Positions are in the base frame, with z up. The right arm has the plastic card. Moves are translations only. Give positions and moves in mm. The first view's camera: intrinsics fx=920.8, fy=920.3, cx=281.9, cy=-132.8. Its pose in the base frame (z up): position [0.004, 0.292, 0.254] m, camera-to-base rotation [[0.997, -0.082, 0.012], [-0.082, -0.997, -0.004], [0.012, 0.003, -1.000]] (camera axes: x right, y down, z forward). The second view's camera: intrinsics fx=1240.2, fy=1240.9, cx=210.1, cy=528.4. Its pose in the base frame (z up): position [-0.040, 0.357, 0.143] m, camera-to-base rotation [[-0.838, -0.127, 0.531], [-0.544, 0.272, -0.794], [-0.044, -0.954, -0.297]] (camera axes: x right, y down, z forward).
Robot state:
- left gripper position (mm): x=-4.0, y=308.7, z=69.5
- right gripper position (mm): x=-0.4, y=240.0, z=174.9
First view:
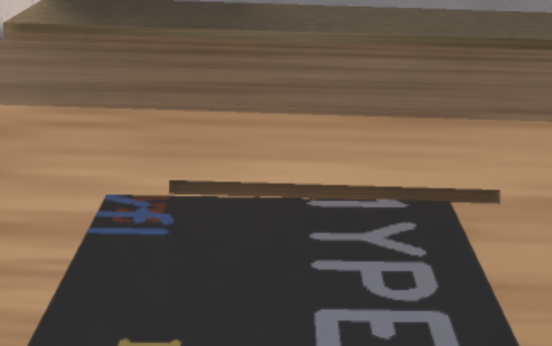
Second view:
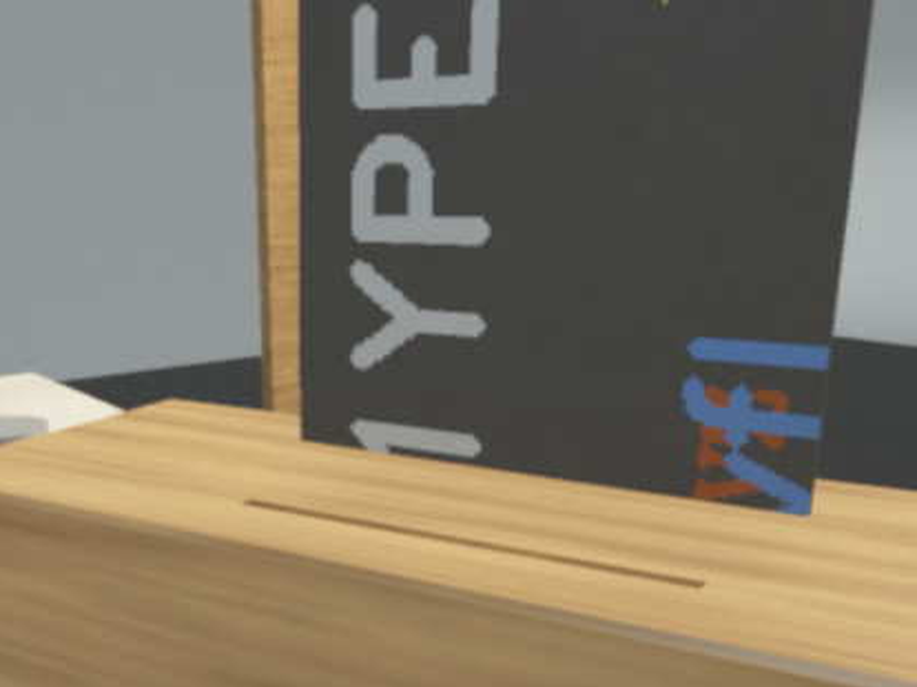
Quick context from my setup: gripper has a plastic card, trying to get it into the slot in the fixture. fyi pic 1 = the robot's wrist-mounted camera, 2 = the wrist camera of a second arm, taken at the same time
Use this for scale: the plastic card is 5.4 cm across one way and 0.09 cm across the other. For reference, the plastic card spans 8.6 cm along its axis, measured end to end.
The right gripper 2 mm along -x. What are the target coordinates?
x=-2.4, y=240.0, z=174.9
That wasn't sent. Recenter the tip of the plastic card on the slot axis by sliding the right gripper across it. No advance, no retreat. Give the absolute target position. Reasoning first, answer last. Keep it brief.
Now at x=-0.4, y=240.0, z=174.9
Move by x=9.4, y=-2.7, z=0.0
x: -0.4 + 9.4 = 9.0
y: 240.0 - 2.7 = 237.3
z: 174.9 + 0.0 = 174.9
Answer: x=9.0, y=237.3, z=174.9
